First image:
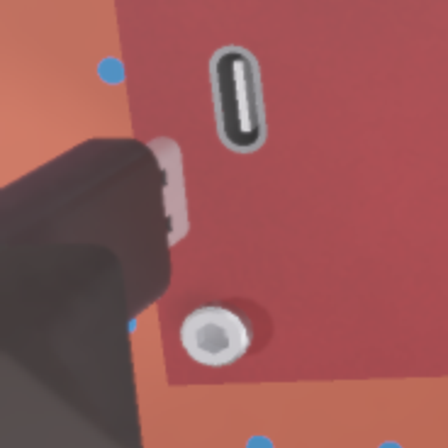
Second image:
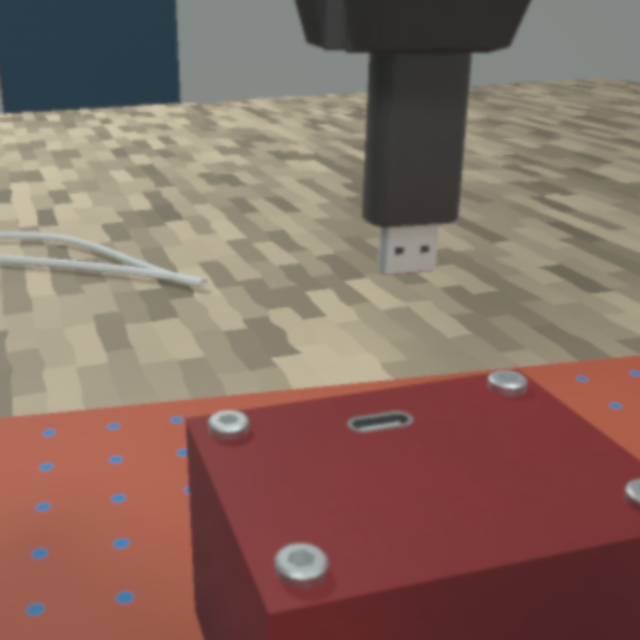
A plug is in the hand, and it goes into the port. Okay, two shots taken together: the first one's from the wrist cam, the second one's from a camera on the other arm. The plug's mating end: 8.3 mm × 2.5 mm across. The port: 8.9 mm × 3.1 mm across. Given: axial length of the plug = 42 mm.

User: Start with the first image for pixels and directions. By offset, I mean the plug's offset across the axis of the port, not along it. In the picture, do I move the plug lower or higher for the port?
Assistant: Move it lower in the picture.
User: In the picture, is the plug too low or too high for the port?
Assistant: It's too high in the picture.
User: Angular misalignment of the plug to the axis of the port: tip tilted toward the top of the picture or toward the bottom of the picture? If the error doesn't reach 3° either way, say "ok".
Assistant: ok
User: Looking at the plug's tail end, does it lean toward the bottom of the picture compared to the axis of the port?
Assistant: no
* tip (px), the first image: x=169, y=187
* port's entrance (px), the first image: x=238, y=99
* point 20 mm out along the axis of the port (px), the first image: x=141, y=173
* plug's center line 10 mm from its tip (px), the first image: x=103, y=232
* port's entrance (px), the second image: x=380, y=421
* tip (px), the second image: x=406, y=271
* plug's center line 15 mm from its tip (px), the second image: x=413, y=160
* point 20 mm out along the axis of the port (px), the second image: x=386, y=298
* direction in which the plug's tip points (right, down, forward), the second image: [0.00, 0.95, 0.32]
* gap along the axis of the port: 25.5 mm
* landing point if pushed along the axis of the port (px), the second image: x=397, y=435
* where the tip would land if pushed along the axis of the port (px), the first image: x=288, y=90
